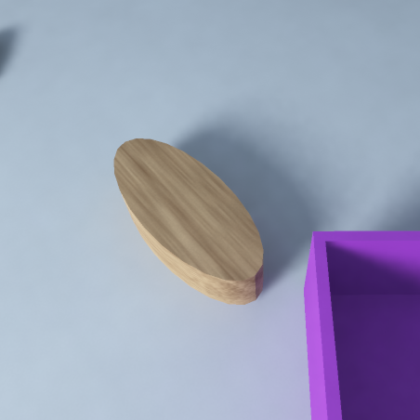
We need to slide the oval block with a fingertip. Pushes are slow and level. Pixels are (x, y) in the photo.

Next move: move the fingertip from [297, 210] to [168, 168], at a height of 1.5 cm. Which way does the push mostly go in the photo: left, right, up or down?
left

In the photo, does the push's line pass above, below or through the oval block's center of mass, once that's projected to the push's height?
Above it

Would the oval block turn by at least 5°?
Yes.
